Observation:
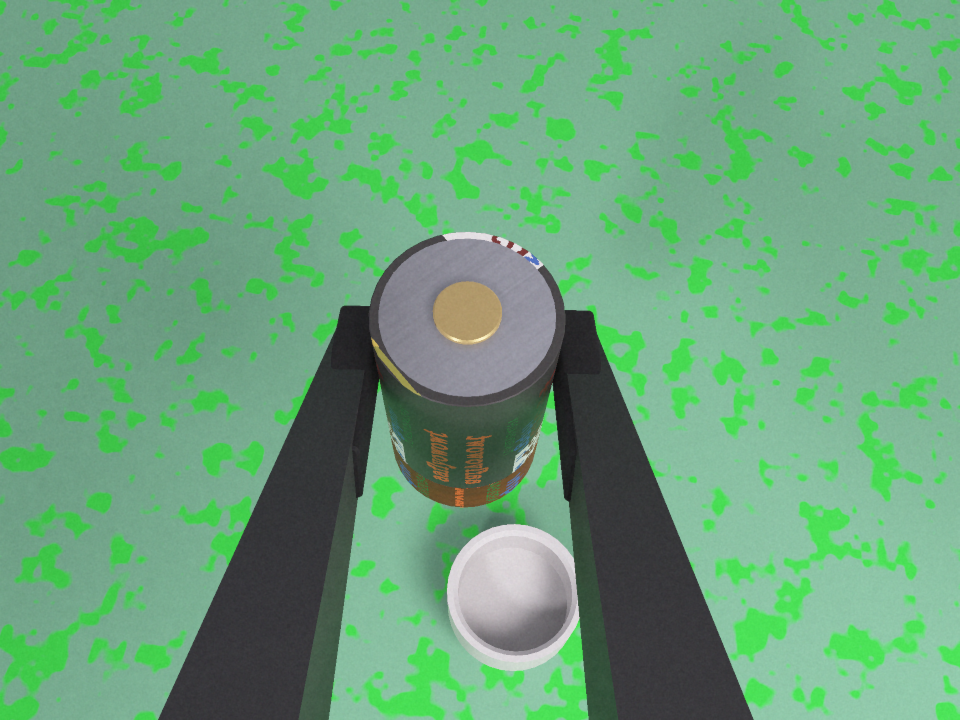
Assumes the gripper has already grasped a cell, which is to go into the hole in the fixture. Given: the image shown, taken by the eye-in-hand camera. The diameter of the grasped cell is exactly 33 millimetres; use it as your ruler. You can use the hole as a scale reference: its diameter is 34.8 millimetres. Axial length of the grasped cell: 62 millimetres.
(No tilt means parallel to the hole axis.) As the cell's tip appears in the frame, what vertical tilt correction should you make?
Tip tilted down

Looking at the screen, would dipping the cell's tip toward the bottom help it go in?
Yes

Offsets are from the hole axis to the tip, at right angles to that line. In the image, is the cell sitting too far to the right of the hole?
No

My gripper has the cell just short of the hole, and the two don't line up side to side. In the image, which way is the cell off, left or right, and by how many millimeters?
Left, 16.1 mm

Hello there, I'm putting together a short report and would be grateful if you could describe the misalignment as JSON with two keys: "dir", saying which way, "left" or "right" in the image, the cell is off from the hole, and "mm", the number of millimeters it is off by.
{"dir": "left", "mm": 16.1}

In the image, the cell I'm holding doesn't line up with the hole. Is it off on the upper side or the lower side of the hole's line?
upper

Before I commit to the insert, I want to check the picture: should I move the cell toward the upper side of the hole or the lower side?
Move it toward the lower side in the picture.

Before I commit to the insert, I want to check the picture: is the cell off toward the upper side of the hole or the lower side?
It's off toward the upper side in the picture.
